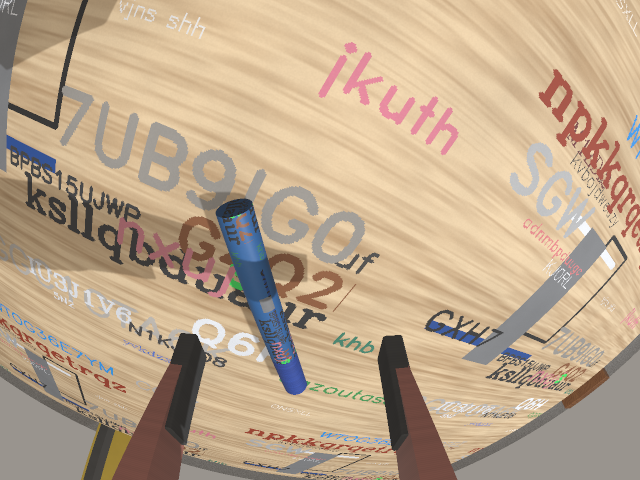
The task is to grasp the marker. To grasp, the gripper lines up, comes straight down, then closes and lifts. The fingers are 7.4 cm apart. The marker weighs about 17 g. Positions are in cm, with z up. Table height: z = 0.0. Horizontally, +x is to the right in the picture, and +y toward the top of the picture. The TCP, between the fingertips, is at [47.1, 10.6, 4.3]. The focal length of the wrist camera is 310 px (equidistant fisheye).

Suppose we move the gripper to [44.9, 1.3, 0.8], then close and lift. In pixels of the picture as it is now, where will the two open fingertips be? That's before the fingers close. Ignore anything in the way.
[220, 381] and [322, 384]

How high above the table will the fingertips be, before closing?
0.8 cm

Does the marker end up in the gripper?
Yes
